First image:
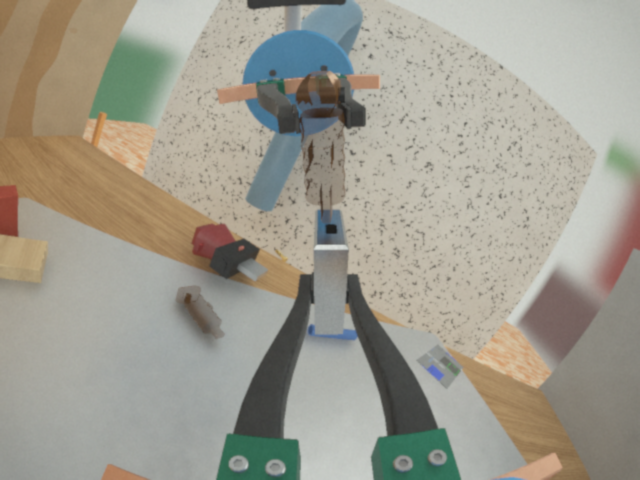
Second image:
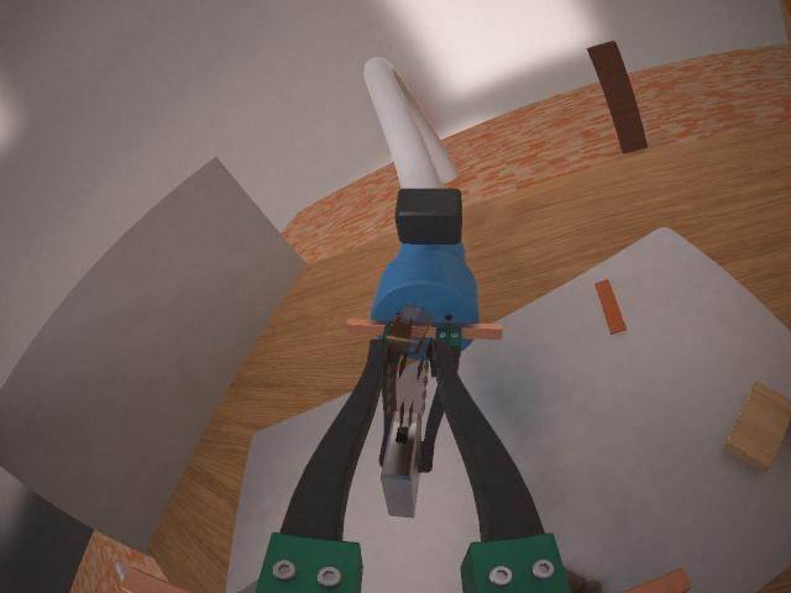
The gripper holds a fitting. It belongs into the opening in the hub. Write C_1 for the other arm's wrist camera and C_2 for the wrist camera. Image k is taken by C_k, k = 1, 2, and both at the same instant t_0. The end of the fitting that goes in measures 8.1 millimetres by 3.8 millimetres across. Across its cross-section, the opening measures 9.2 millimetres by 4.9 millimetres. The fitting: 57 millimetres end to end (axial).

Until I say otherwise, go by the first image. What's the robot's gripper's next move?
Tilt the fitting's tail end 3 deg to the right and 10 deg further from the camera, pivoting on its leading end. Twist it 8 deg anticlockwise, as seen from its tail end. Shift the fitting 1.8 mm to the right. Then slide it straight in.

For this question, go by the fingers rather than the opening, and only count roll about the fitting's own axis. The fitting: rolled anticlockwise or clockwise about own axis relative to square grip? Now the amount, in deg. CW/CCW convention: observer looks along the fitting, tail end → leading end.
Clockwise, 16 deg
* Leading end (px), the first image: x=327, y=217
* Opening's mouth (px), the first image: x=331, y=228
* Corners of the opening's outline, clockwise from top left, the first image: x=325, y=224, x=336, y=224, x=337, y=234, x=325, y=234
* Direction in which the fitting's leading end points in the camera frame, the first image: [0.05, 0.78, 0.63]
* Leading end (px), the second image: x=405, y=428
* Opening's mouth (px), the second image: x=402, y=434
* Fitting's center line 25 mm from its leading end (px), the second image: x=407, y=383
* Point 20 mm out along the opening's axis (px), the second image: x=399, y=407
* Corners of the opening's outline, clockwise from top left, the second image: x=398, y=426, x=408, y=427, x=406, y=443, x=395, y=442
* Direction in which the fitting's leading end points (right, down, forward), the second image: [-0.02, 0.92, 0.39]
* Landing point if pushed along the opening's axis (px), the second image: x=406, y=434
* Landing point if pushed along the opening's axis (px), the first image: x=326, y=229
